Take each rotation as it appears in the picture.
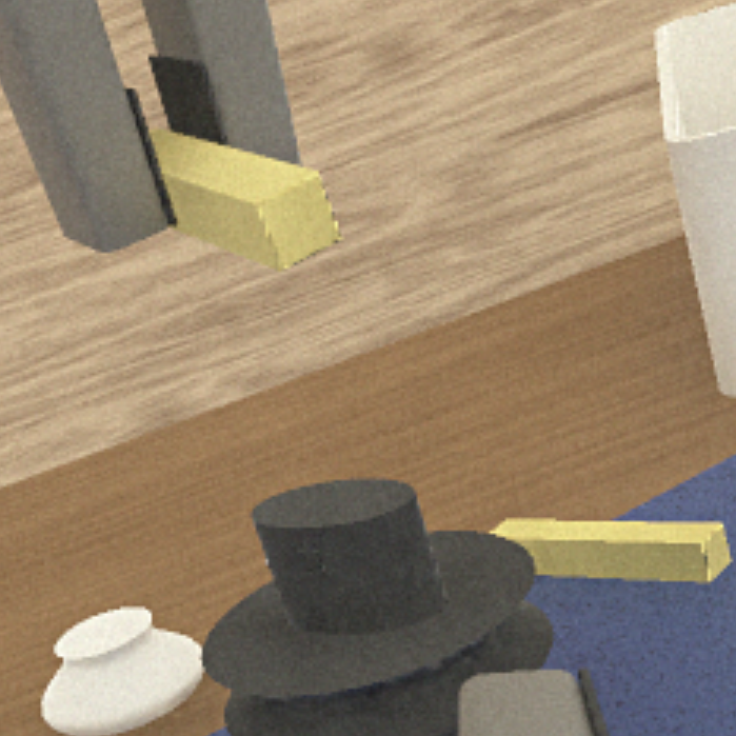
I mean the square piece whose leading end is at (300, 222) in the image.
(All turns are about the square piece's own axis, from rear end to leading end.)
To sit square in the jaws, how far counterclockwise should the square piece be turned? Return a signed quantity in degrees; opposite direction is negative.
-5
